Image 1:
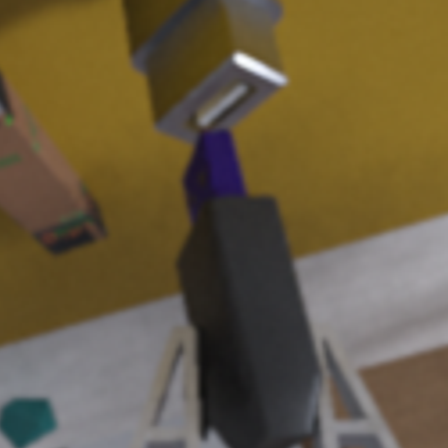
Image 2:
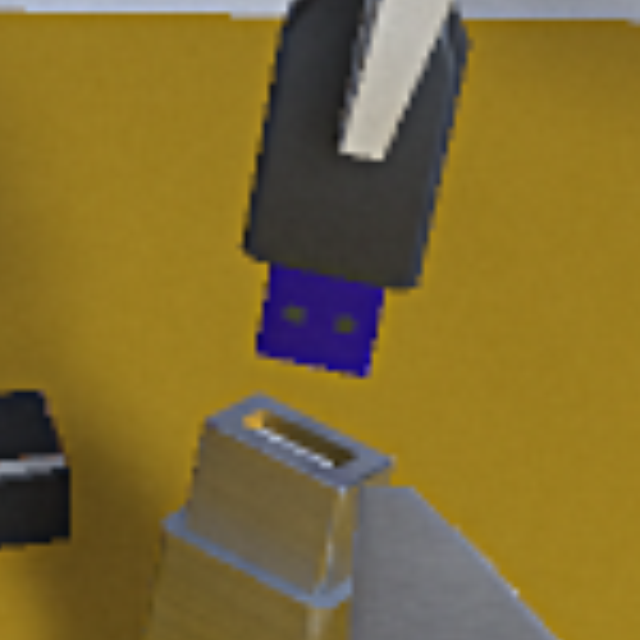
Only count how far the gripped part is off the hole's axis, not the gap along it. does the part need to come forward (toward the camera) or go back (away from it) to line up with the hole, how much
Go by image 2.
forward, 3.2 mm
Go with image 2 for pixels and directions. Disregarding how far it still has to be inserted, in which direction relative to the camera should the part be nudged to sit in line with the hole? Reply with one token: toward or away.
toward
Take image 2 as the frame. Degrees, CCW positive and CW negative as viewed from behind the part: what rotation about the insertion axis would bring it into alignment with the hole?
-27°
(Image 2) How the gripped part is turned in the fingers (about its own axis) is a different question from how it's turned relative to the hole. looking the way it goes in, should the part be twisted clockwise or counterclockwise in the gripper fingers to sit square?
counterclockwise
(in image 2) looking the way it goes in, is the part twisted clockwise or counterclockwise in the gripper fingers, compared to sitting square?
clockwise
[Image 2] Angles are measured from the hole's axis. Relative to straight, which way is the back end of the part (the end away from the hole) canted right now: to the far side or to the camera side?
Camera side
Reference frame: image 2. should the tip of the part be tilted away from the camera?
no
